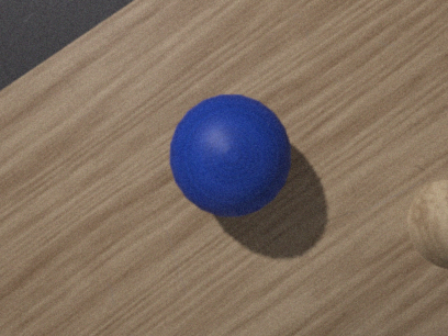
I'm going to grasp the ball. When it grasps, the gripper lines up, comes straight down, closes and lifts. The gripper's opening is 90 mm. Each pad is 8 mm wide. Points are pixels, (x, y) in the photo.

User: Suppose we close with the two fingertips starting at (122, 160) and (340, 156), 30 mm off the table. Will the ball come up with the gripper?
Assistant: Yes.
